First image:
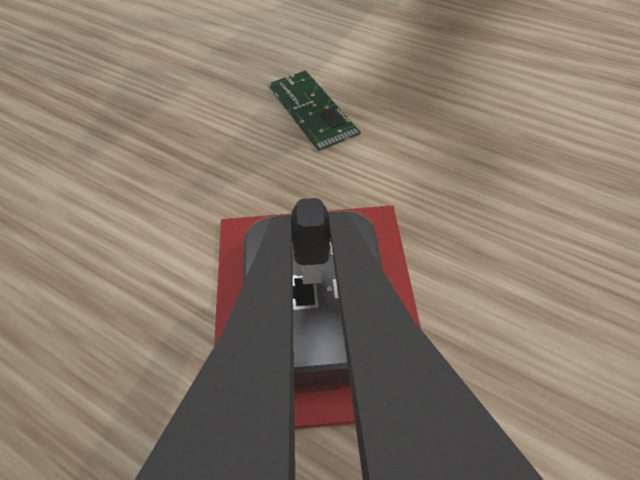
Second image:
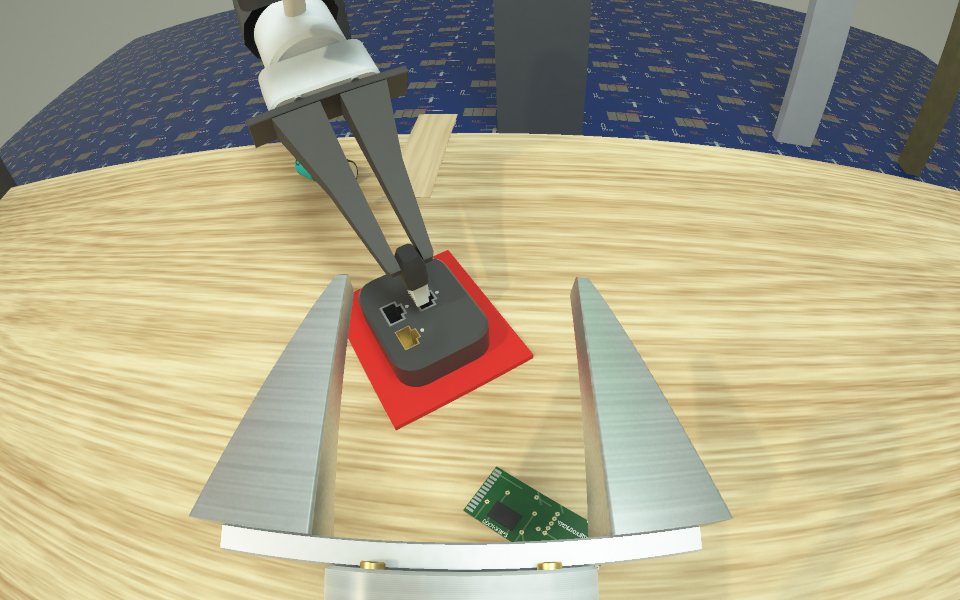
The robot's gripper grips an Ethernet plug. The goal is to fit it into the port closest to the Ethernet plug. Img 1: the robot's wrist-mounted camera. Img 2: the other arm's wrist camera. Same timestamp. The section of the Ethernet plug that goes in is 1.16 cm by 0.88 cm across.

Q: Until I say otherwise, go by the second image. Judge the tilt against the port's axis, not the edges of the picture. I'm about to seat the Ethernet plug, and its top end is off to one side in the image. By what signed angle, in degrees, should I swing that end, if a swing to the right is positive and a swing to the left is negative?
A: 2°

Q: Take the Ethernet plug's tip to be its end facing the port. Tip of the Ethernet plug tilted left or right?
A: Right

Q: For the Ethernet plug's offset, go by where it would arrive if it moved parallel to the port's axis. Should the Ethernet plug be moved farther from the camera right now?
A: Yes

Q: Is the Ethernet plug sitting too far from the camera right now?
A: No

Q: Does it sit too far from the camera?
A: No.

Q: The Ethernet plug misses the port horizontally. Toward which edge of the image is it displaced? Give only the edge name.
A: left

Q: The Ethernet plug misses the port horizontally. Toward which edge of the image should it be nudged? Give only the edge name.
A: right
